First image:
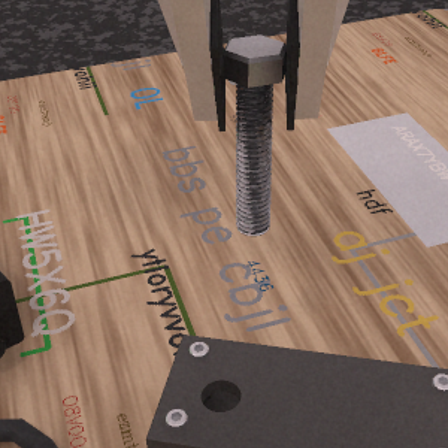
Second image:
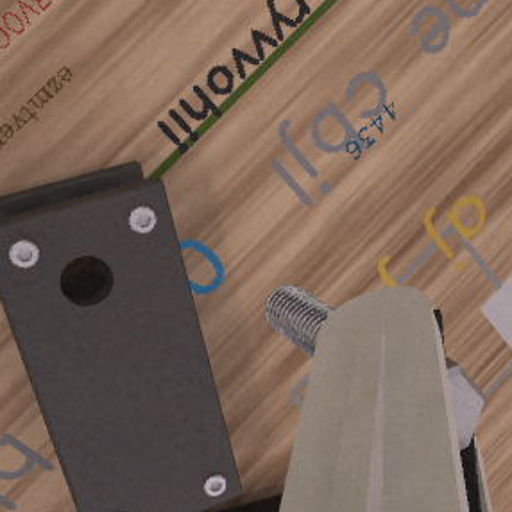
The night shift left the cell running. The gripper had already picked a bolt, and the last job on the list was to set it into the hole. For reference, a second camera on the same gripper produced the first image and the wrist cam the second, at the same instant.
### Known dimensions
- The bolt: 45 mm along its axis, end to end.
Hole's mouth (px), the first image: (220, 395)
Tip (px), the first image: (253, 227)
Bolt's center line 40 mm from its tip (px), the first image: (254, 68)
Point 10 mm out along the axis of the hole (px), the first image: (219, 365)
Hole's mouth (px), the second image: (87, 281)
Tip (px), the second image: (286, 306)
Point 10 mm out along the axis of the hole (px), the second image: (100, 298)
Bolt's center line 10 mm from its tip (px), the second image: (314, 327)
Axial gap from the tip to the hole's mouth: 29.7 mm
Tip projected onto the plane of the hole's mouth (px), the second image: (224, 256)
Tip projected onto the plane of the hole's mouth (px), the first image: (255, 320)

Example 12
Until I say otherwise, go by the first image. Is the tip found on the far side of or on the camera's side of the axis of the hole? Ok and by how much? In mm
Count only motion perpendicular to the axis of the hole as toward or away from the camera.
Far side, 23.6 mm

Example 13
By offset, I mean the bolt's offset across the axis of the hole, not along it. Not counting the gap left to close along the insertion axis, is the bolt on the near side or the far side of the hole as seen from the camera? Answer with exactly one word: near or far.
far

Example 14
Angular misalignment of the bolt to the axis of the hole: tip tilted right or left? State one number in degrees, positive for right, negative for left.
-1.7

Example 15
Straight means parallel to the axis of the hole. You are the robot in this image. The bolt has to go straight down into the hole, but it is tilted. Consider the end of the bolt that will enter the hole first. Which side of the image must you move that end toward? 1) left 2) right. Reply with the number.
2

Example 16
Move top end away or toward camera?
toward

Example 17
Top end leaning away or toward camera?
away
